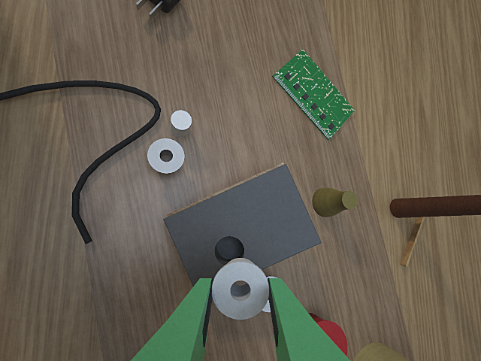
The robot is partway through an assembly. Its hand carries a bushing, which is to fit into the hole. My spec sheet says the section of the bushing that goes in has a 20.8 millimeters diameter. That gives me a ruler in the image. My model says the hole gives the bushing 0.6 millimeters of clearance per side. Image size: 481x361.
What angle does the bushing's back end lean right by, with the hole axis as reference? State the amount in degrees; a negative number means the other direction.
0

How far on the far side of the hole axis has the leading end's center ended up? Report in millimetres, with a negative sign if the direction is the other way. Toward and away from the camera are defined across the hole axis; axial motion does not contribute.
1.5

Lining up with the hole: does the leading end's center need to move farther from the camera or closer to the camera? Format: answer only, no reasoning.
closer

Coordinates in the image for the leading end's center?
(240,276)

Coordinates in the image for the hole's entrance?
(229,251)

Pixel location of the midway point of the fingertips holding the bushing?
(240,284)

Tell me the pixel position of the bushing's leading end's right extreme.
(258,277)

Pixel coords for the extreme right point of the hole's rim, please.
(244,252)

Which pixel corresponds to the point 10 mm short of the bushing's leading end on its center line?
(240,283)

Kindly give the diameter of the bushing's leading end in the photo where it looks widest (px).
37

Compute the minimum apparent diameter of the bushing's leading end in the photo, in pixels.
37

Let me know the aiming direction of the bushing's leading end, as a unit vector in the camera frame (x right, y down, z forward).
[0.00, 0.01, 1.00]

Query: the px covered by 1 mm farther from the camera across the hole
1.4

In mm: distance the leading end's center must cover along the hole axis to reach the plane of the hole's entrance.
Unclear at this size: probably 30 to 50 mm. A closer look would help.

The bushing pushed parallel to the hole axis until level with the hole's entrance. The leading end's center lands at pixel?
(240,254)
